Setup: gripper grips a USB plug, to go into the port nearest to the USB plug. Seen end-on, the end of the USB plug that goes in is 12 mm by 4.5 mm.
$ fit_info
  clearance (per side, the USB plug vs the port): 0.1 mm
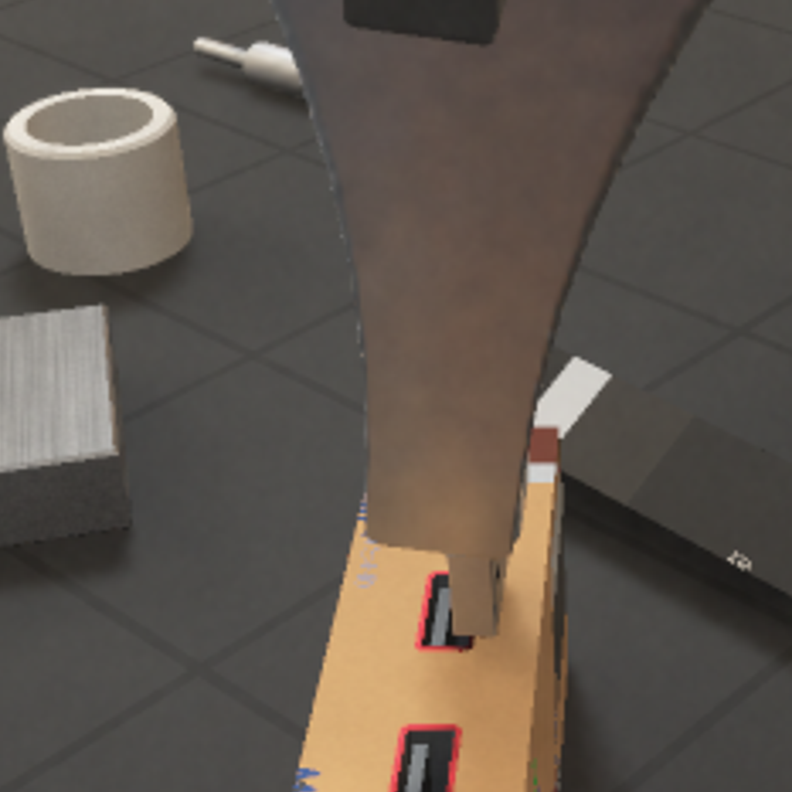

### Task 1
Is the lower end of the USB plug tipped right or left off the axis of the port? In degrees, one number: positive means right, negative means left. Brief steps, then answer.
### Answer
Lower end at x=481, y=599
10 mm back along its center line: x=476, y=523
If it were straight, that would be at x=475, y=520
The difference has a component of 0.4 px right
At about 9.98 px/mm, that's 0.4 / 9.98 = 0.0 mm
Its tail end leans asin(0.0 / 10) = 0° that way
Answer: 0
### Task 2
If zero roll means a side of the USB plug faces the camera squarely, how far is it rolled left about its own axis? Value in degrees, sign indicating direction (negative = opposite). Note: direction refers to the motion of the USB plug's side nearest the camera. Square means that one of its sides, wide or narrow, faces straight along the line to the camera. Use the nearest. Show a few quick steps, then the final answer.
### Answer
Across its lower end, its midline runs from x=459, y=598 to x=502, y=599
Square to the camera, that would run from x=459, y=600 to x=502, y=597
So it's rolled about 8° left
Answer: 8
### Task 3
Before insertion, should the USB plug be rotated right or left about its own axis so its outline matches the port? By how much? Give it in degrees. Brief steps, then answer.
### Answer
Across its lower end, its midline runs from x=459, y=598 to x=502, y=599
Matched to the port, that would run from x=459, y=599 to x=502, y=599
So it's rolled about 1° left
Answer: right, 1°
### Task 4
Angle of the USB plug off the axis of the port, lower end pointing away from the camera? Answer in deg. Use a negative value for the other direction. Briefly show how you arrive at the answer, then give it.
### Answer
If it were straight, the USB plug would be seen about 53° from end-on
It's seen about 50° from end-on
Its tail end leans 53 - 50 = 3° towards the camera, so its lower end points away from the camera
Answer: 3
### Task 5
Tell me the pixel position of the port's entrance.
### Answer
x=450, y=610
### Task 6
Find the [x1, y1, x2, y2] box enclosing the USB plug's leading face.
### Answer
[452, 561, 508, 638]
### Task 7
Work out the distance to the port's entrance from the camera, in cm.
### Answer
20.2 cm
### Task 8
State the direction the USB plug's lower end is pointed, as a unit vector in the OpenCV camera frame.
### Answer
[0.00, 0.80, 0.60]
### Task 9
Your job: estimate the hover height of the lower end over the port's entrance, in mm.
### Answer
1.5 mm
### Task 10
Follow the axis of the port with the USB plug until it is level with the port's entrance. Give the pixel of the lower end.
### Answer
x=481, y=610
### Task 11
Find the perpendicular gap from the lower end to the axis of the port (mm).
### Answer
3.3 mm
